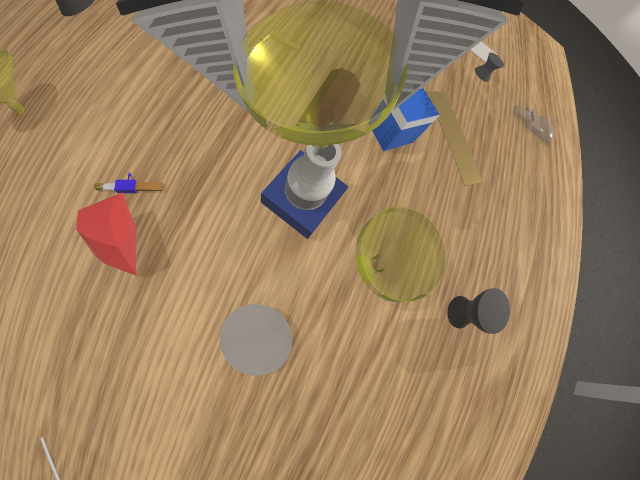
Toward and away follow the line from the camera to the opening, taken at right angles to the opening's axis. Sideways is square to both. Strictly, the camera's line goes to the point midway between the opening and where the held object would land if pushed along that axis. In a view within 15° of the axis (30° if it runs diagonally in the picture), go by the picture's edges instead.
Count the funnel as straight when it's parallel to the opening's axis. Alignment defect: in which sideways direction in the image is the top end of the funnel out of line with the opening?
Left
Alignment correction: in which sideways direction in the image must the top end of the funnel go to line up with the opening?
Right
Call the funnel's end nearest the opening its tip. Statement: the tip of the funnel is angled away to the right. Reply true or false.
true
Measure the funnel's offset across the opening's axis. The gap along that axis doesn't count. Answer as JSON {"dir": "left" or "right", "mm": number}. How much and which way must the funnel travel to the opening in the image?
{"dir": "right", "mm": 4.5}
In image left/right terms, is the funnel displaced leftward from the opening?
Yes
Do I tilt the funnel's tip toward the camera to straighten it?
Yes.
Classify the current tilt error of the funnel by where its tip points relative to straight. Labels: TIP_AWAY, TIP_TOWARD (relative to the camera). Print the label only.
TIP_AWAY
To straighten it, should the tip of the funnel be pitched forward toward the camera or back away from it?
The tip should be pitched forward toward the camera.
